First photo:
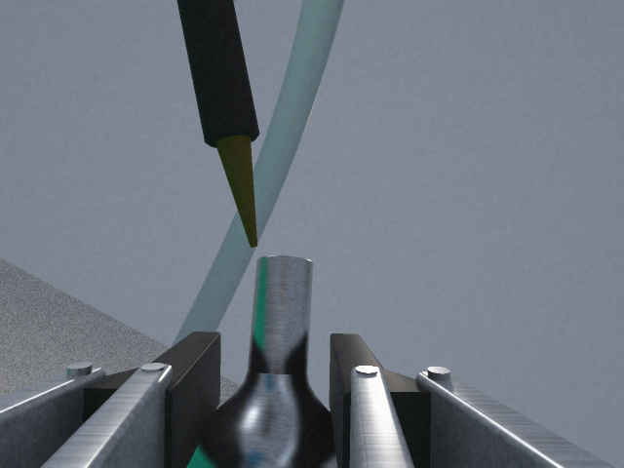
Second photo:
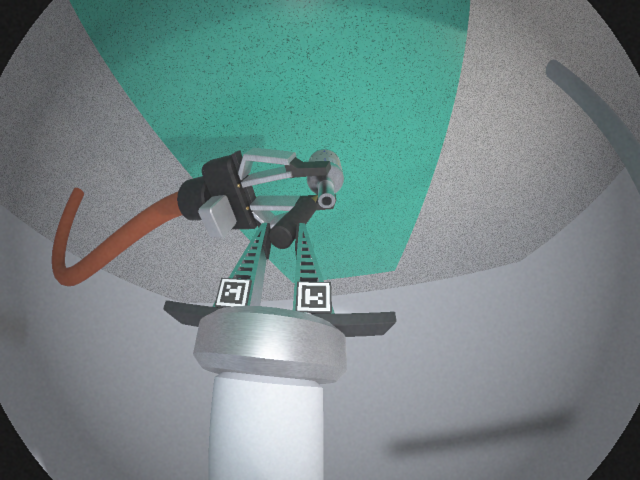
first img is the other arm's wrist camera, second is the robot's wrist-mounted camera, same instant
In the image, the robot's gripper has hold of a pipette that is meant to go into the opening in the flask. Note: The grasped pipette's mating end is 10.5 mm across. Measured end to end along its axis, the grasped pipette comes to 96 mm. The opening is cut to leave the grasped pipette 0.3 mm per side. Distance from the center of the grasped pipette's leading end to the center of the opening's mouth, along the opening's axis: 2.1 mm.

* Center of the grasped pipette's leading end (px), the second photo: [317, 195]
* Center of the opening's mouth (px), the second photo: [326, 201]
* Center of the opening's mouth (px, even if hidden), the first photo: [285, 260]
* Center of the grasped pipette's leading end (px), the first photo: [254, 247]
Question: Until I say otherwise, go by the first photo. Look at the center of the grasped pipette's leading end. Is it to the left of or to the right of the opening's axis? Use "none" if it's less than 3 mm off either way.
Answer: Left
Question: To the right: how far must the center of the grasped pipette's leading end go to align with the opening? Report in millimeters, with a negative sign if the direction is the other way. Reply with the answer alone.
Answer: 9.7
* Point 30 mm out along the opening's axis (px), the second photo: [327, 217]
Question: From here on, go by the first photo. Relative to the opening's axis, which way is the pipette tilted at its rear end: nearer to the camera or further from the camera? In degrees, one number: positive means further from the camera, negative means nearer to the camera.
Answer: -10
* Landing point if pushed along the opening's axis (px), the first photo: [253, 254]
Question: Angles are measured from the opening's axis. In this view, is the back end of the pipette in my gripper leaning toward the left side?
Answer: Yes
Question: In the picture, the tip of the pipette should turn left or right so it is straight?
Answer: left
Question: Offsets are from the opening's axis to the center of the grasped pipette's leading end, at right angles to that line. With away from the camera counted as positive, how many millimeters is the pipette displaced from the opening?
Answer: -7.6 mm
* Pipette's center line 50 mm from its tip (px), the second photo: [301, 212]
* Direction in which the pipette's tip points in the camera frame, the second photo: [0.23, -0.45, 0.86]
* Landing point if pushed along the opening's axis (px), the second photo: [317, 194]
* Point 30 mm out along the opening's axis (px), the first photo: [291, 170]
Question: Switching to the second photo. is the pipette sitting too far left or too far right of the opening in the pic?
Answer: too far left
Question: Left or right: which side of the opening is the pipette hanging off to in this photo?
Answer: left
